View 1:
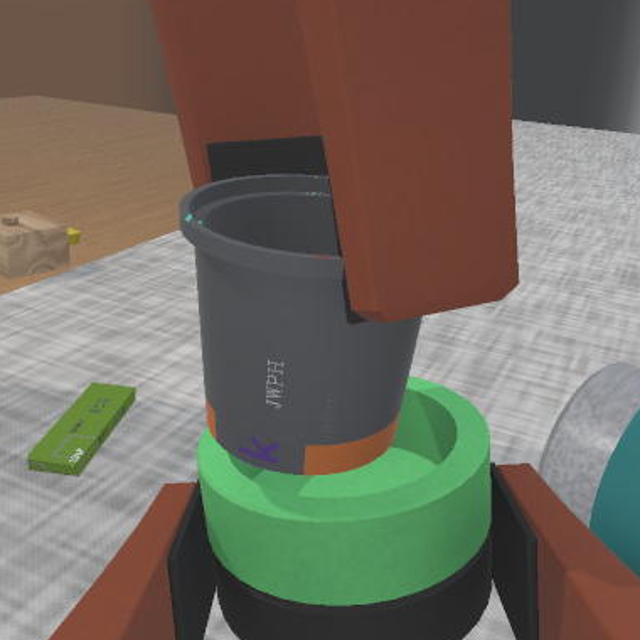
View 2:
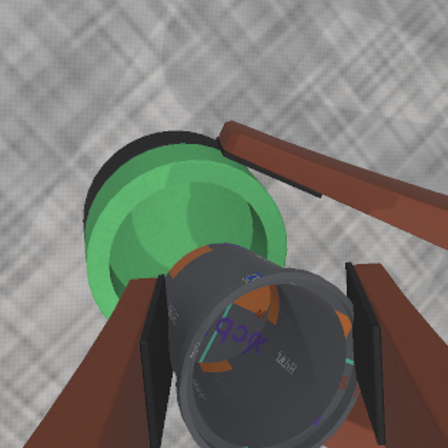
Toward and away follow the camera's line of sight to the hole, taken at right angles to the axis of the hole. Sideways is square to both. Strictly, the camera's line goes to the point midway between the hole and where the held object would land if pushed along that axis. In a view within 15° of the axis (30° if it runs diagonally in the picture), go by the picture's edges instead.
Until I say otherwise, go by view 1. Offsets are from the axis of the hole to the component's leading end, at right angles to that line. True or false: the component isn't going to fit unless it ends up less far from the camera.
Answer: False

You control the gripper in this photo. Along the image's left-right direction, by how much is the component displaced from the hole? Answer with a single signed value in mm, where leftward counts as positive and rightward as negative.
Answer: +4.9 mm

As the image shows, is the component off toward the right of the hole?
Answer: No

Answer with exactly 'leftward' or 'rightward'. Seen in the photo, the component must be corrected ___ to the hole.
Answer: rightward

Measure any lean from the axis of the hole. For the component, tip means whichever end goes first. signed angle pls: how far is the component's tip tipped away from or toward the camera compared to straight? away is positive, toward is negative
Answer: +5°

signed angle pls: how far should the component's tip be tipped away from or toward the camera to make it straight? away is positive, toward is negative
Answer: -5°

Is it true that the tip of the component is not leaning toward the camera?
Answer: Yes

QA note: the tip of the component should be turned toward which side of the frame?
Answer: Right
